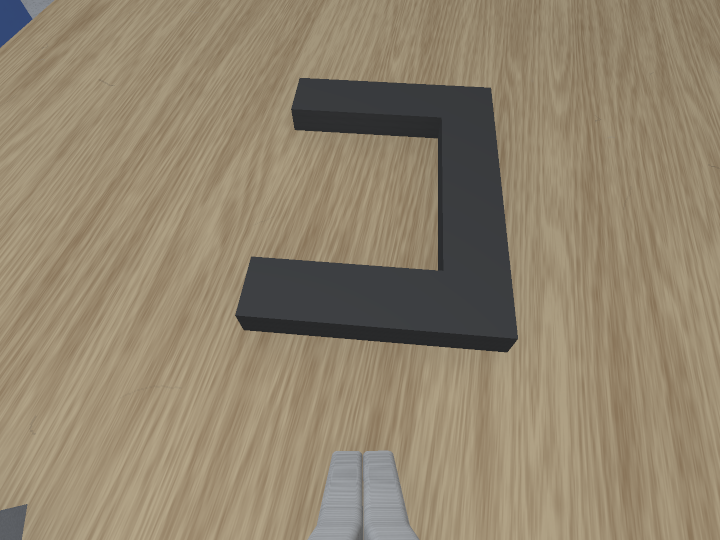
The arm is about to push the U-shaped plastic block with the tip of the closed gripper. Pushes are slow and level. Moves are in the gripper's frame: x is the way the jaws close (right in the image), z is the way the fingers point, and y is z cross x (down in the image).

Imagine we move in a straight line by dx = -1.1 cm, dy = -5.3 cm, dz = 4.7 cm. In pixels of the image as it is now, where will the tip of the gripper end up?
[334, 276]

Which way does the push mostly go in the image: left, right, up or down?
up

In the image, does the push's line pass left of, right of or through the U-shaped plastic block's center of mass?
Left of it

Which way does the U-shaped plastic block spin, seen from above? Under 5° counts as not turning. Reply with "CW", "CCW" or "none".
CW
